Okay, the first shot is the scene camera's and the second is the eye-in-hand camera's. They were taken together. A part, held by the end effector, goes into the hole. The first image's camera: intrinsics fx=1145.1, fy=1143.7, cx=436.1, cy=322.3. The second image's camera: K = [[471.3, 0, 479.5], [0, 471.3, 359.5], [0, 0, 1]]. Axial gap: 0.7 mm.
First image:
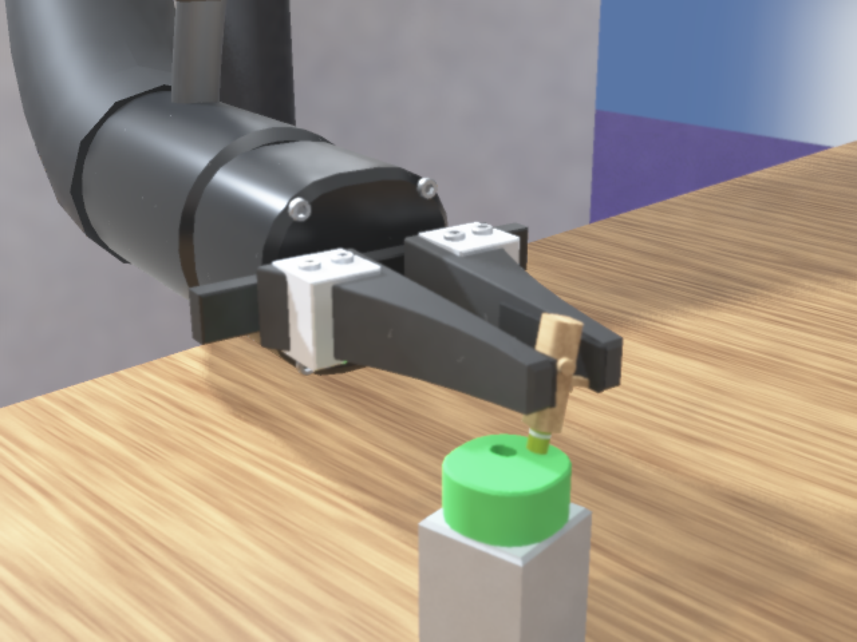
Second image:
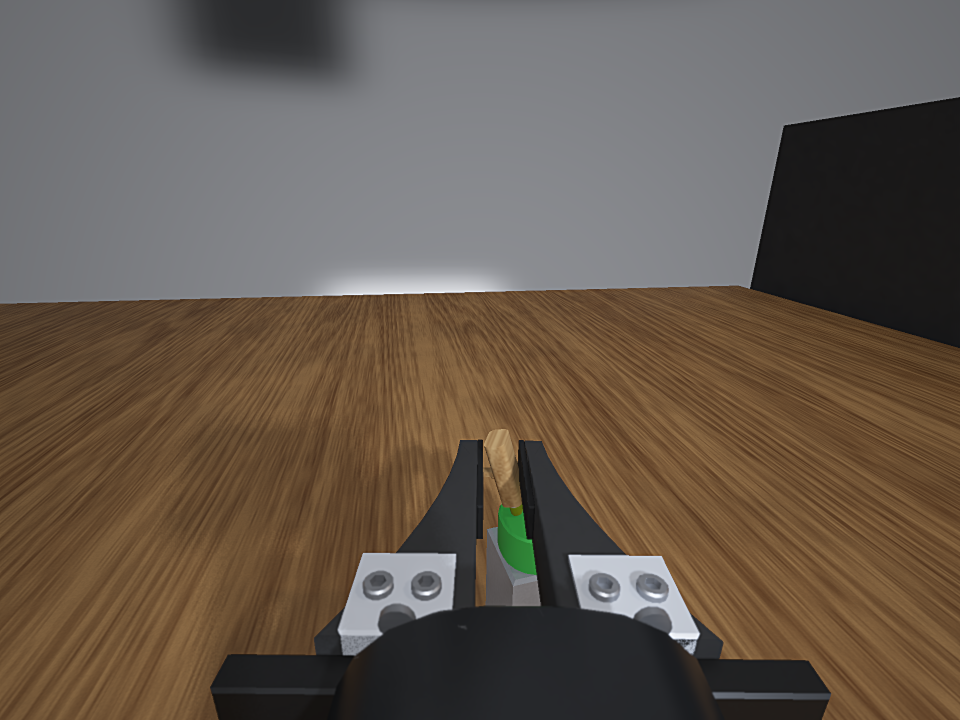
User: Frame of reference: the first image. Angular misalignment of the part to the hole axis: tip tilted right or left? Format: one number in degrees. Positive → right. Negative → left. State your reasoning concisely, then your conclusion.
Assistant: Tip at (536, 450)
20 mm back along its center line: (556, 348)
If it were straight, that would be at (540, 353)
The difference has a component of 17.1 px right
At about 5.41 px/mm, that's 17.1 / 5.41 = 3.2 mm
Its back end leans asin(3.2 / 20) = 9° that way, so its tip points left
=> -9

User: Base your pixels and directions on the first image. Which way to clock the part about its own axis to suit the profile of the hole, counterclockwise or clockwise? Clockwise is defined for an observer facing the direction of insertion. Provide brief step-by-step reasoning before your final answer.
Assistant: Across its tip, its midline runs from (528, 450) to (544, 451)
Matched to the hole, that would run from (531, 451) to (541, 449)
So it's rolled about 33° clockwise
=> counterclockwise

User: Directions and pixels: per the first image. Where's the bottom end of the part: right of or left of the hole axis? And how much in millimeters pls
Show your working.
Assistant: Tip at (536, 450), hole at (503, 450)
Gap along the axis ≈ 0.7 mm
Pushed straight in, it lands at (536, 454)
Its miss has a component of 32.8 px right
Scale that way ≈ 5.26 px/mm
Offset = 32.8 / 5.26 = 6.2 mm
=> right, 6.2 mm

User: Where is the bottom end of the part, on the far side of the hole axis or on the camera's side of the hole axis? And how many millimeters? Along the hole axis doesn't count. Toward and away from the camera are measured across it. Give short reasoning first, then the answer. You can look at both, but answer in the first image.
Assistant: The first image: tip at (536, 450), hole at (503, 450)
The second image: tip at (517, 510), hole at (533, 522)
Let g be the gap along the axis, d the offset away from the first image's camera, and s the offset to the right in the first image
s ≈ 6.2 mm
In the first image it looks 0.2 mm out along the axis: 0.89 g + 0.45 d - 0.01 s = 0.2
In the second image it looks 3.1 mm out along the axis: 0.78 g - 0.53 d + 0.33 s = 3.1
Solving: g = 0.7 mm, d = -0.9 mm
=> camera's side, 0.9 mm

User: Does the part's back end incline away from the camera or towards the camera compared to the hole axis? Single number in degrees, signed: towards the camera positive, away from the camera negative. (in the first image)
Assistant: -13

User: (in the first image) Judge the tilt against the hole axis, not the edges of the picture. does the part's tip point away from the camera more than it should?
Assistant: no

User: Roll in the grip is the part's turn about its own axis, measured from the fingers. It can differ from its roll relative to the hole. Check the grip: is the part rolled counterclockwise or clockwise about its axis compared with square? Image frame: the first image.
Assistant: clockwise
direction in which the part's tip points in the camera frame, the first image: [-0.18, 0.97, 0.15]
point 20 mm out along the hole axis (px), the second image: (536, 461)
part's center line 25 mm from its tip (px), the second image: (497, 440)
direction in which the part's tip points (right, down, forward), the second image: [0.25, 0.88, 0.39]
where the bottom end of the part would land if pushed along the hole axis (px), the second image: (517, 512)
